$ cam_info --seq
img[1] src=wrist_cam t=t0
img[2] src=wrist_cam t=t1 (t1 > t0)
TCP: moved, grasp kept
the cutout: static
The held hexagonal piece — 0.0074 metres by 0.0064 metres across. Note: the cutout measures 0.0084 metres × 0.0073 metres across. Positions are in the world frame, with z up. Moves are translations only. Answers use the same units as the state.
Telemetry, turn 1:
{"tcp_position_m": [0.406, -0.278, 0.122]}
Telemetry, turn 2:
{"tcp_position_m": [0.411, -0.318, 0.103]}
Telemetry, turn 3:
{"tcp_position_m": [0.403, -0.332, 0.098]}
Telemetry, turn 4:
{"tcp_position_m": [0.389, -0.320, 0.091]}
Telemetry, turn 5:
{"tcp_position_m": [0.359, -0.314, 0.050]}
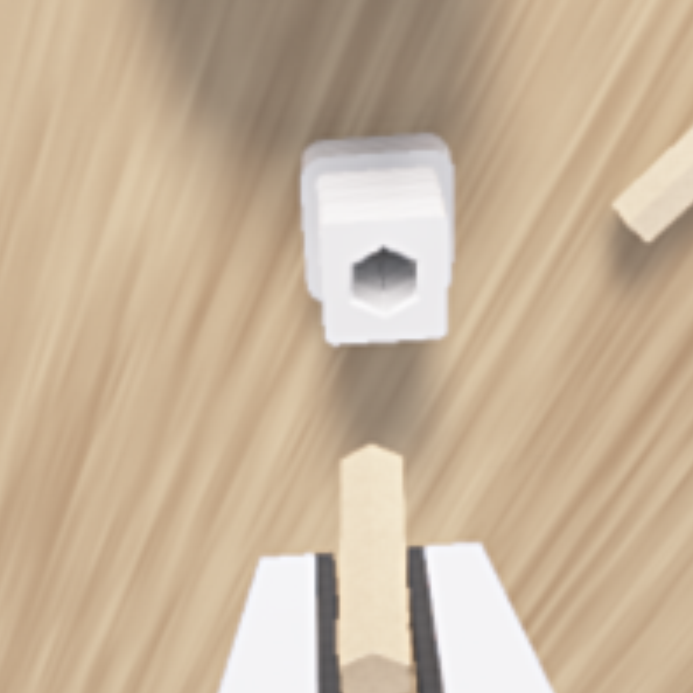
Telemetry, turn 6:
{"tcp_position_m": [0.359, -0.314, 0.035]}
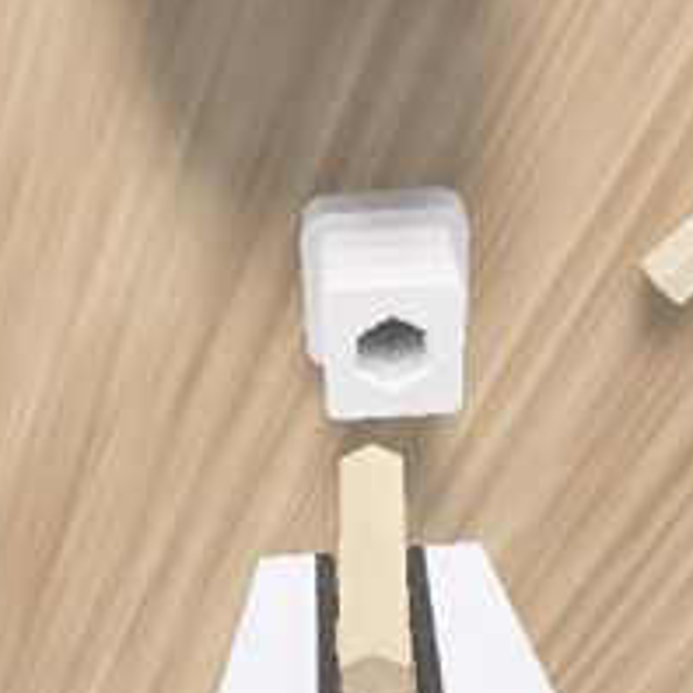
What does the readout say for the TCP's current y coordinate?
-0.314
